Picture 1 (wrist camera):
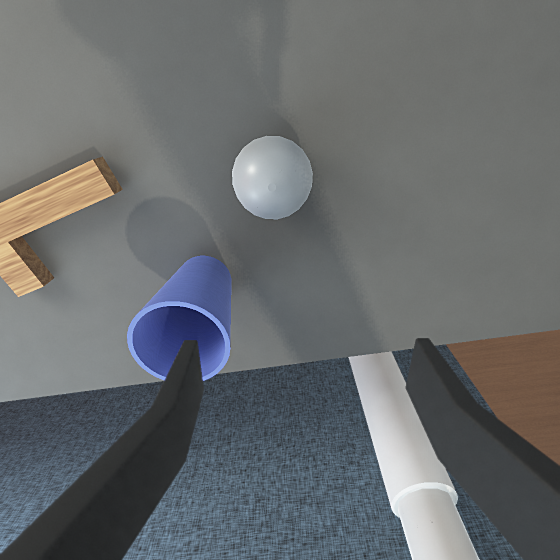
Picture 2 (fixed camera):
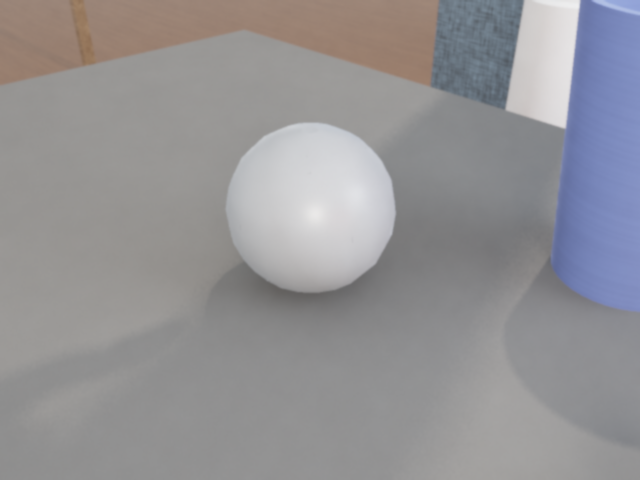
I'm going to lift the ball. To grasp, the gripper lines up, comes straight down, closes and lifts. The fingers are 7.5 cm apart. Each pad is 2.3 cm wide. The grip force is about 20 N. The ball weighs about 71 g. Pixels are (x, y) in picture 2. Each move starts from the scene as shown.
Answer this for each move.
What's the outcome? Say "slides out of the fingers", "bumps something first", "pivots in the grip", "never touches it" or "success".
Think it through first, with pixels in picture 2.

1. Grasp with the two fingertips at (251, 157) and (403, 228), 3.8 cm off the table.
Way in: clear.
The fingers overlap it by 2.3 cm from their tips.
Width at the pads: 5.8 cm
Once gripped, the pads press on it about 10° from head-on.
Weight: about 71 g
Center of mass: (311, 208), 0.2 cm horizontally from the middle of where it's gripped
The pads can hold that.
Answer: success

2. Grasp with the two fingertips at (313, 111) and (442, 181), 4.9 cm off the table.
Way in: clear.
The fingers overlap it by 0.7 cm from their tips.
They meet a corner or a slope.
That's too steep for friction to hold.
Answer: slides out of the fingers

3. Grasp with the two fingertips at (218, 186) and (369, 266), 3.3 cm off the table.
Way in: clear.
The fingers overlap it by 2.7 cm from their tips.
Width at the pads: 5.9 cm
Once gripped, the pads press on it about 15° from head-on.
Weight: about 71 g
Center of mass: (311, 208), 1.6 cm horizontally from the middle of where it's gripped
The pads can hold that.
Answer: success

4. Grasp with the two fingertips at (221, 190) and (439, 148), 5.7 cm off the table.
Way in: clear.
The fingers overlap it by 0.2 cm from their tips.
They meet a corner or a slope.
That's too steep for friction to hold.
Answer: slides out of the fingers

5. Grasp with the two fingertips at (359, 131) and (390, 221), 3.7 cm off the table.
Way in: a finger hits the ball at (357, 199).
Answer: bumps something first
